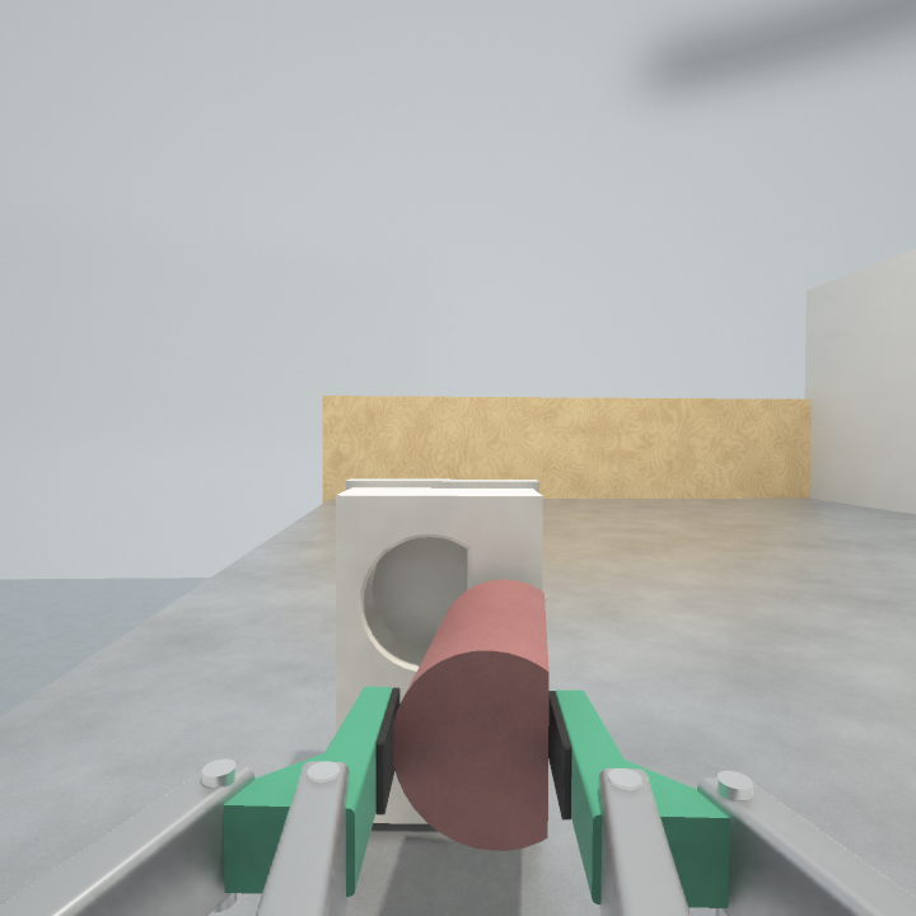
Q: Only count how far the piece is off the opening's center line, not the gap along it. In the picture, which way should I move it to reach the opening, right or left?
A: left

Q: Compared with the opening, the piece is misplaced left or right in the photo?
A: Right

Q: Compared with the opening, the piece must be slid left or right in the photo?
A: Left

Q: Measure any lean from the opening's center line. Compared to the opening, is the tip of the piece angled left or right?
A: Right.

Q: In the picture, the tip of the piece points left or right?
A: right

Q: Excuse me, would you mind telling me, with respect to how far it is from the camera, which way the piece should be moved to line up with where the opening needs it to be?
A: Nearer the camera

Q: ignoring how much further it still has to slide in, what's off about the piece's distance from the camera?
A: it's too far
